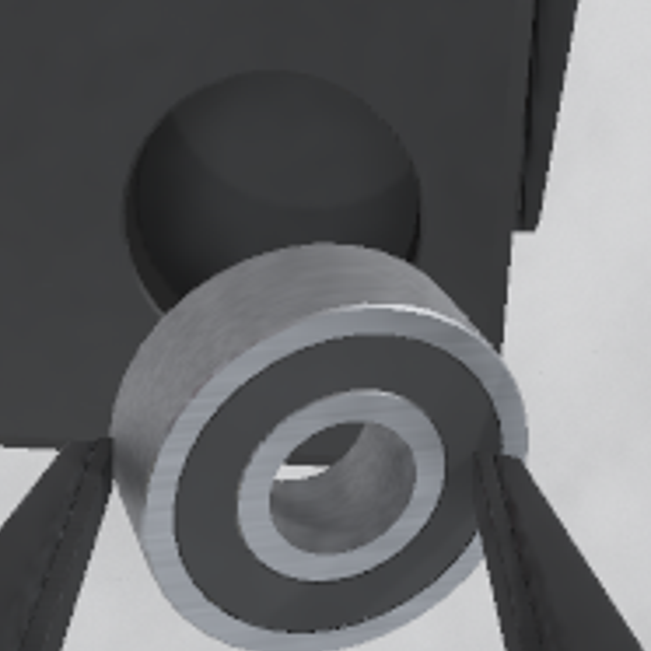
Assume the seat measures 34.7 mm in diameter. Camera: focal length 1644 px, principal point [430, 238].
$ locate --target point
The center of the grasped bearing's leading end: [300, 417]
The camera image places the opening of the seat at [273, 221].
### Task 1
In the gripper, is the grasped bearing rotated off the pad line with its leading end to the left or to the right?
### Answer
left
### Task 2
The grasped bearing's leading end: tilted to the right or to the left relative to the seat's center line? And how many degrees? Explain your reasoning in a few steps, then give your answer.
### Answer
Leading end at [300, 417]
10 mm back along its center line: [336, 476]
If it were straight, that would be at [295, 456]
The difference has a component of 40.5 px to the right
At about 11.91 px/mm, that's 40.5 / 11.91 = 3.4 mm
Its rear end leans asin(3.4 / 10) = 20° that way, so its leading end points to the left
Final answer: 20 degrees left
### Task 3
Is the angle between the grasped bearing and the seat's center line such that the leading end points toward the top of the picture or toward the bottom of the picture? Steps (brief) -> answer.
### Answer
Leading end at [300, 417]
10 mm back along its center line: [336, 476]
If it were straight, that would be at [295, 456]
The difference has a component of 24.4 px toward the bottom of the picture
At about 11.25 px/mm, that's 24.4 / 11.25 = 2.2 mm
Its rear end leans asin(2.2 / 10) = 13° that way, so its leading end points toward the top of the picture
Final answer: up
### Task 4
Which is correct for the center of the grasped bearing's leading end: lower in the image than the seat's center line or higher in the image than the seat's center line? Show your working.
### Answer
Leading end at [300, 417], seat at [273, 221]
Gap along the axis ≈ 48.6 mm
Pushed straight in, it lands at [315, 284]
Its miss has a component of 63.8 px toward the bottom of the picture
Scale that way ≈ 8.26 px/mm
Offset = 63.8 / 8.26 = 7.7 mm
Final answer: lower
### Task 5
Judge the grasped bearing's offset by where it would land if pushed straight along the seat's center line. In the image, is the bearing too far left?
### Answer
No
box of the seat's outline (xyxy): [125, 74, 420, 362]
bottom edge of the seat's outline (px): [276, 362]
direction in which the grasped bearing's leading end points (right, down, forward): [-0.37, -0.41, 0.83]
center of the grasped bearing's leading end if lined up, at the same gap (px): [243, 335]
